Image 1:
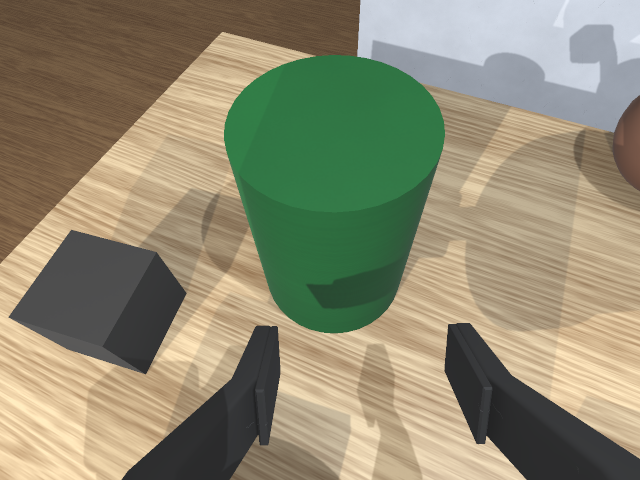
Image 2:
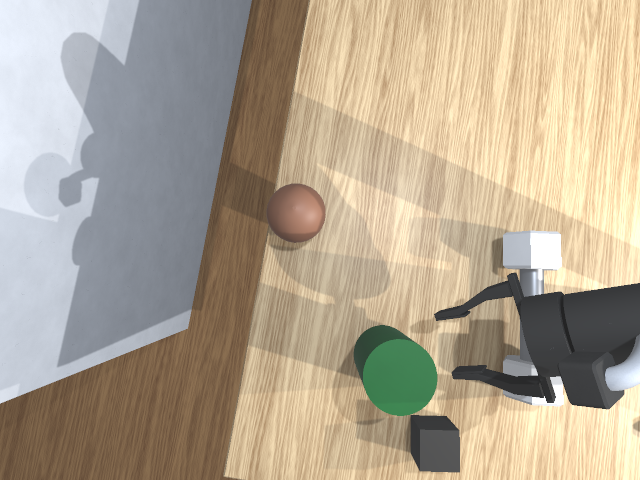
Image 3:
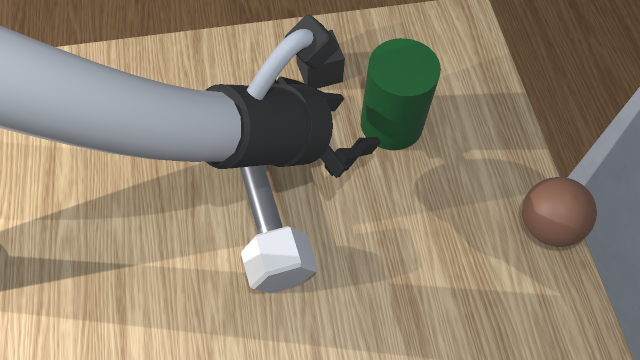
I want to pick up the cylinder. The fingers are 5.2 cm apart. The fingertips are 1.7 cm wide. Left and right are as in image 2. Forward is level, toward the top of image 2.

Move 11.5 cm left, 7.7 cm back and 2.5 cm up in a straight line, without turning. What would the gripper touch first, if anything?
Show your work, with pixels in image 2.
Path of the gripper's tip: [446, 343] to [335, 432]
Height above the table: 6.1 cm to 8.6 cm
After 3.3 cm, a finger hits the cylinder at [411, 340].
Answer: The cylinder
